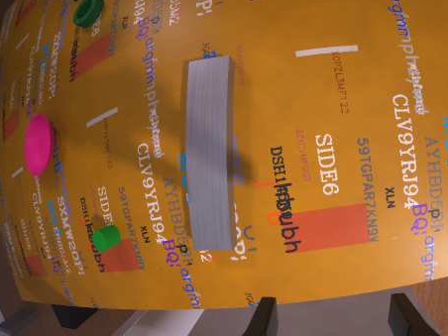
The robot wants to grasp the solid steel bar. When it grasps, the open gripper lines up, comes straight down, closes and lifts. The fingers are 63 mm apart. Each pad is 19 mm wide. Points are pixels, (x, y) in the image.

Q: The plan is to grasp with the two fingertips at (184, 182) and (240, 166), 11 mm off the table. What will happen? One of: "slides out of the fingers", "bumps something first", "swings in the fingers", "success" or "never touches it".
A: swings in the fingers
